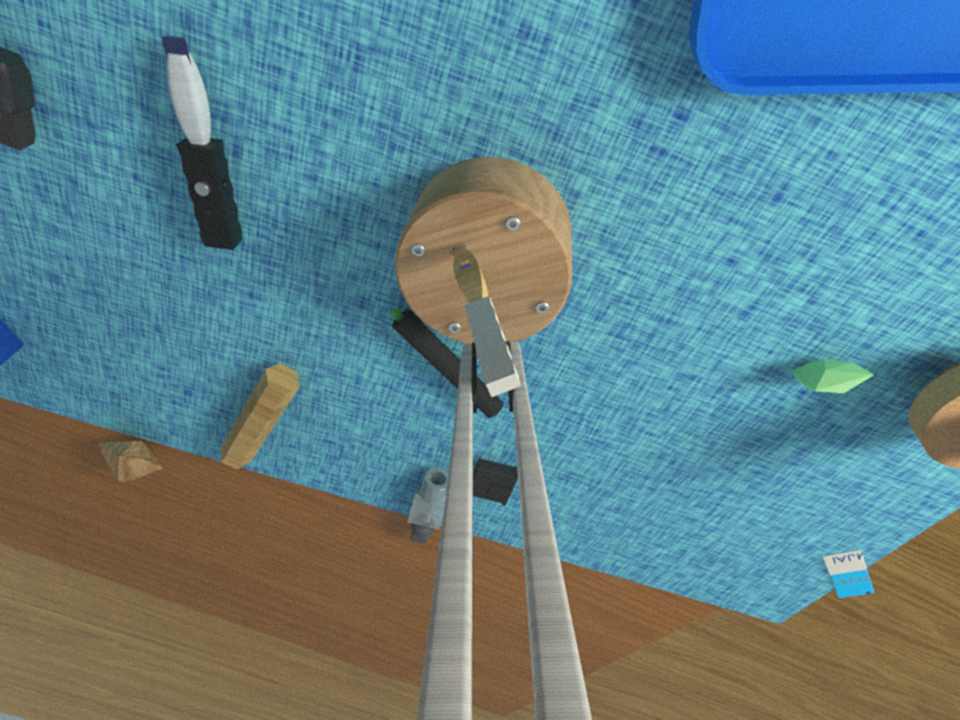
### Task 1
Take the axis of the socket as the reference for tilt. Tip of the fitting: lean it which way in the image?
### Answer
Right
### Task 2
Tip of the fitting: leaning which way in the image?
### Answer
Left
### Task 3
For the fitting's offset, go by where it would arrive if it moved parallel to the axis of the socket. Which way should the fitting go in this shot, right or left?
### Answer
It should go left.
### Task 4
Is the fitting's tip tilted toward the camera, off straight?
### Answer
No.
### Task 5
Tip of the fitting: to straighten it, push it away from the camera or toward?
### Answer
Toward
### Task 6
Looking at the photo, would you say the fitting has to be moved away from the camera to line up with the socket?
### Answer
Yes
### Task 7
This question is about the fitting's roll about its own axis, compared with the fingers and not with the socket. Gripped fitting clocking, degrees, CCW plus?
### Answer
+18°
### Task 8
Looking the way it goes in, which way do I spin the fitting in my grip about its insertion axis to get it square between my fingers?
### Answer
Clockwise
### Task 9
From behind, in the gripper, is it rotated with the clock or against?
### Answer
against
